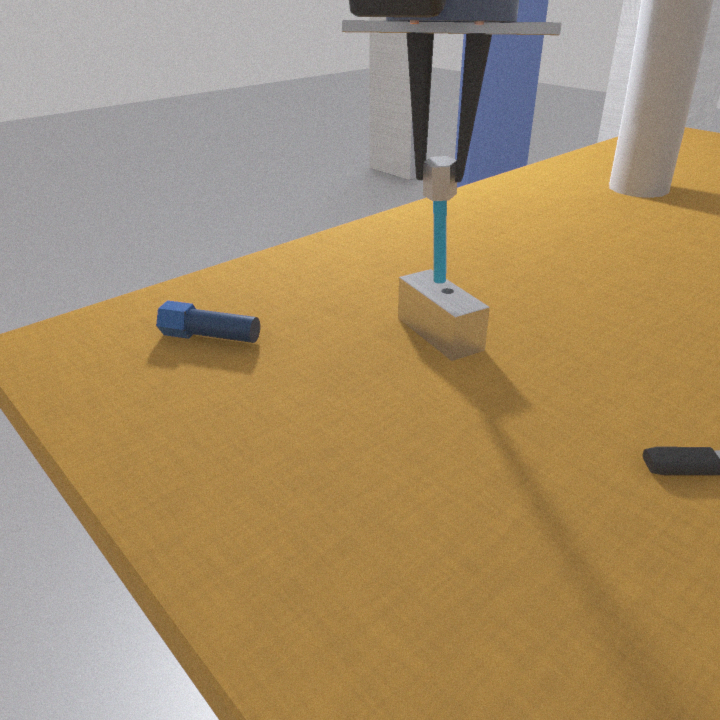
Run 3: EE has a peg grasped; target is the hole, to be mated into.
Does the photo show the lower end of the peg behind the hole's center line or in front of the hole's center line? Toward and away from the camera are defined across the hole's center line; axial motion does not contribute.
In front
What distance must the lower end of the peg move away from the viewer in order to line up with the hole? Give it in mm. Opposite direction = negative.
10
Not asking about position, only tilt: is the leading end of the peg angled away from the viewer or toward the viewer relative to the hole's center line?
Away
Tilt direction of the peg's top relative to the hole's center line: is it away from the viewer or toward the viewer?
Toward
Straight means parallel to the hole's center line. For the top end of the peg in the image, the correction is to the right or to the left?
right
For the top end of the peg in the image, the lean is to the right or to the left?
left
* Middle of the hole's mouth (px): [447, 291]
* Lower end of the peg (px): [439, 280]
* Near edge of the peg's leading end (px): [439, 283]
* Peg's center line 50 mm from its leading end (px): [440, 210]
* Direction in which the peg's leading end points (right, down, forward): [0.07, 0.81, 0.58]
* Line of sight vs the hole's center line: 64 degrees
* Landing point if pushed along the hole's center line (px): [438, 297]
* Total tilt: 5 degrees
